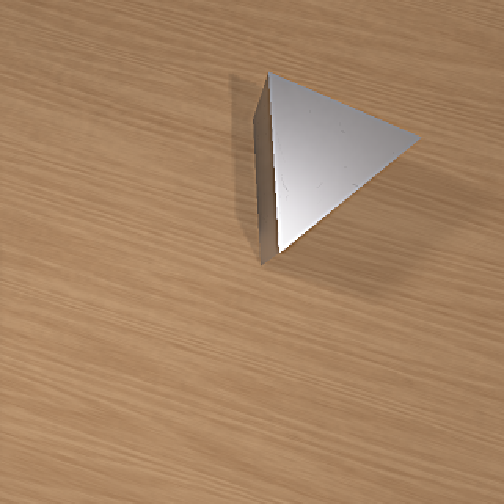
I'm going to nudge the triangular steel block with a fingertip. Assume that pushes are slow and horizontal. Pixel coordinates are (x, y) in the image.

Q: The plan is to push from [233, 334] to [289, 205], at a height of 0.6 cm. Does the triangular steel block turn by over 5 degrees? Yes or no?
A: No
